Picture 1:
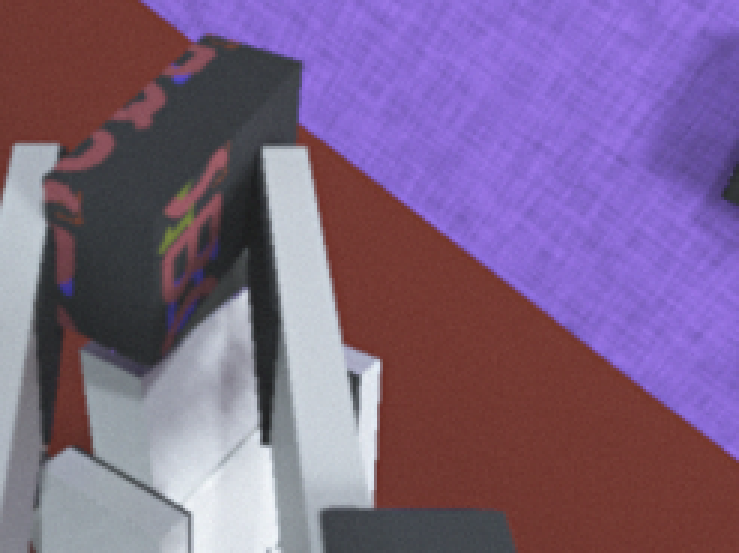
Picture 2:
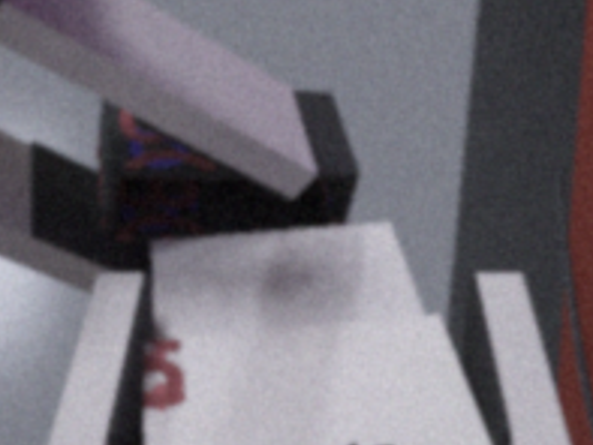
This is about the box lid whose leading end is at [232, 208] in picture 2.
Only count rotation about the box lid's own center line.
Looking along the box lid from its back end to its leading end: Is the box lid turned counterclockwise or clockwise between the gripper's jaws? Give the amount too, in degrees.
clockwise, 30°
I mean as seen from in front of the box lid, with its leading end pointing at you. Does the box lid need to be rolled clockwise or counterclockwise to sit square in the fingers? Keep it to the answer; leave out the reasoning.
clockwise
